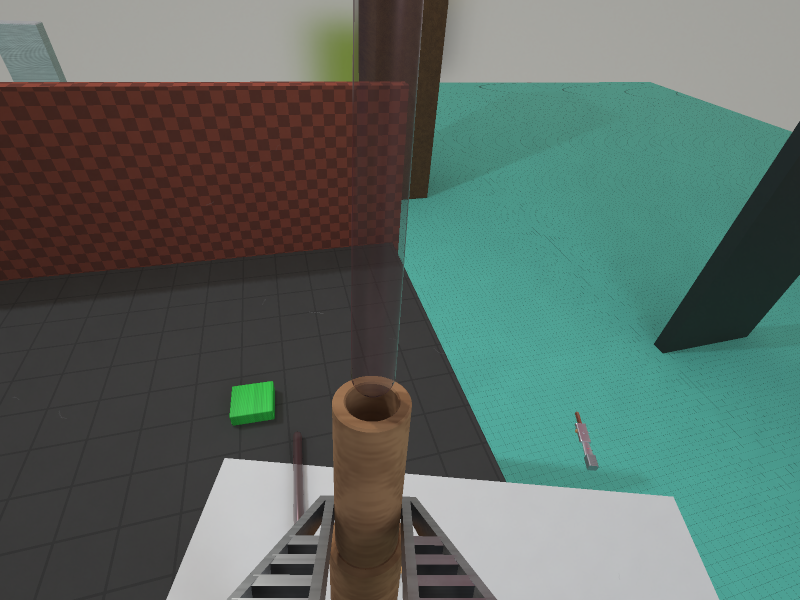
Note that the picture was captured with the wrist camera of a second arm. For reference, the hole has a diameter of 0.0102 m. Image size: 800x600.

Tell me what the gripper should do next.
It's lined up and straight, so slide it straight in.

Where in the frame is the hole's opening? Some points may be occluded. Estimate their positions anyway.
[372, 400]

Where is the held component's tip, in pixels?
[372, 391]

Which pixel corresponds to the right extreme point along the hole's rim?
[398, 401]

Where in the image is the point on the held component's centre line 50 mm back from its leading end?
[384, 93]

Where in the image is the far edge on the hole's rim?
[373, 382]

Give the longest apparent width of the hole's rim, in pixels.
53 px

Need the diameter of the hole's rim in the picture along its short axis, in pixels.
37 px

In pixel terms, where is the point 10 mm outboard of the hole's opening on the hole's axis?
[374, 358]

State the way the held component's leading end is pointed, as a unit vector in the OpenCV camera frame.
[-0.06, 0.87, 0.49]

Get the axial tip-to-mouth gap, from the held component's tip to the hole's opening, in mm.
2 mm

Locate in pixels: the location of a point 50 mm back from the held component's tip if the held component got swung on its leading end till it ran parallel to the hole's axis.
[384, 93]

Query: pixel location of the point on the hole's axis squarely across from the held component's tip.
[372, 391]

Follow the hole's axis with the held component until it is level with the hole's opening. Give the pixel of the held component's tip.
[372, 400]
